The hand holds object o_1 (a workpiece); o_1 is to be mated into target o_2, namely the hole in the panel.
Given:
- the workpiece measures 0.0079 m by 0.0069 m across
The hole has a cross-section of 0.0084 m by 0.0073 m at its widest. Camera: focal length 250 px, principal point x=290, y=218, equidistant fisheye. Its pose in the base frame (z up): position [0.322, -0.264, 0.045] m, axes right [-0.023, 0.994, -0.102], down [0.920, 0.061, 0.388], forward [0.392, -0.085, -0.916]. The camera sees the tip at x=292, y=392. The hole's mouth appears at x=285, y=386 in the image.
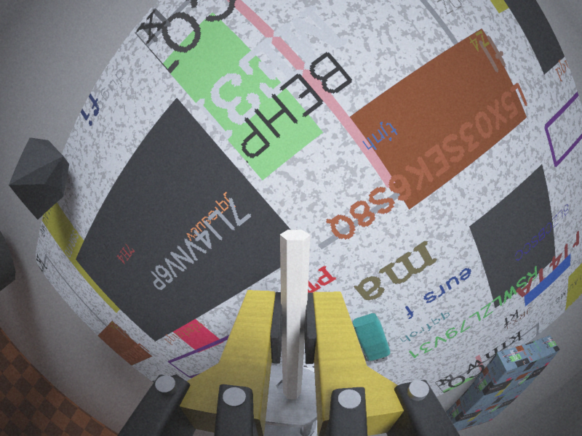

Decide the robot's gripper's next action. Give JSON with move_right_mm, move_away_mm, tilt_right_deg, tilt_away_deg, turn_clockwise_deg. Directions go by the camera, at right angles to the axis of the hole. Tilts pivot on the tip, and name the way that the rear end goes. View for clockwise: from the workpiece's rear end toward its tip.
{"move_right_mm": -3.2, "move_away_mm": 3.4, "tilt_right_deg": 1, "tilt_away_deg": -4, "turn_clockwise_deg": 5}
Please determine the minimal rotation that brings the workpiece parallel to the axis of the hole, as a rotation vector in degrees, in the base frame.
[0, 4, -1]
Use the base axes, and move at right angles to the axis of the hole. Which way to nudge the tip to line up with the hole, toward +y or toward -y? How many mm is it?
-y, 3.4 mm
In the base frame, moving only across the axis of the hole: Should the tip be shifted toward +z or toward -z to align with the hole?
-z
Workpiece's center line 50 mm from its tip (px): x=293, y=311
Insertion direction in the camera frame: [-0.02, 0.92, 0.39]
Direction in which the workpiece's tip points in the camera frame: [-0.01, 0.94, 0.33]
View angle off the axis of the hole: 28°
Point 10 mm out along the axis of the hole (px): x=285, y=376
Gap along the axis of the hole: 0.4 mm
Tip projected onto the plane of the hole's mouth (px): x=292, y=393
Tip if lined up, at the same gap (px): x=285, y=386
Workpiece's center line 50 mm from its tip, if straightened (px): x=296, y=318
